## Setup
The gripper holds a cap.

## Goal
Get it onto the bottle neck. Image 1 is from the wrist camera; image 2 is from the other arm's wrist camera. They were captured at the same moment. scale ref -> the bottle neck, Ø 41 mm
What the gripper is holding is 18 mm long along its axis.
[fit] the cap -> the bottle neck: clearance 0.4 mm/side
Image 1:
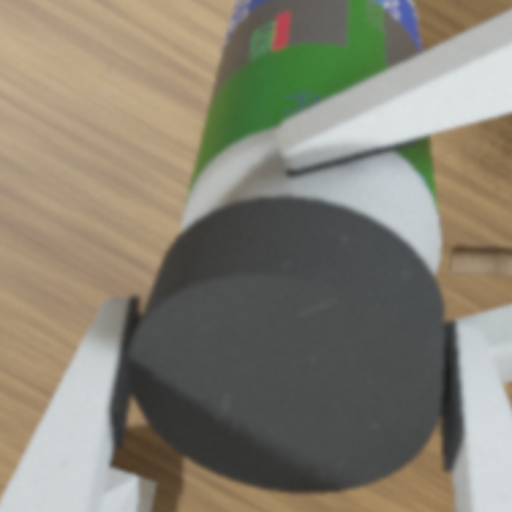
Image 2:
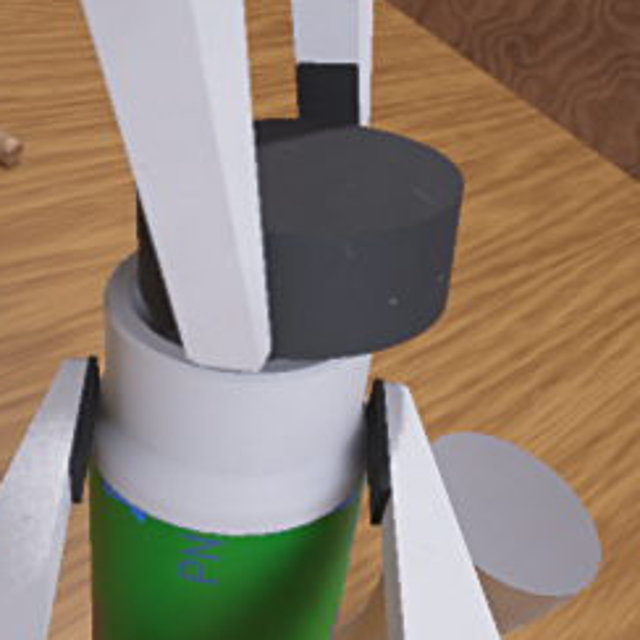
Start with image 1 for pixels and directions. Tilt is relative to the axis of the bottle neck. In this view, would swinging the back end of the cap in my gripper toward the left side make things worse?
Yes
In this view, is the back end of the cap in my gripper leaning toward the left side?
Yes
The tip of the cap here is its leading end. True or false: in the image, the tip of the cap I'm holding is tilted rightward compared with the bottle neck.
True
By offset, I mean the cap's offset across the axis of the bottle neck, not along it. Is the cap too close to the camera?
Yes.
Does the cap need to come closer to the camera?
No.
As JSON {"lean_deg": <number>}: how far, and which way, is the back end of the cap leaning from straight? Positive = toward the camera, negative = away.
{"lean_deg": -4}
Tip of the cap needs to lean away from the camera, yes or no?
Yes
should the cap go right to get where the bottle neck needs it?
yes
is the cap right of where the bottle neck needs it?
no
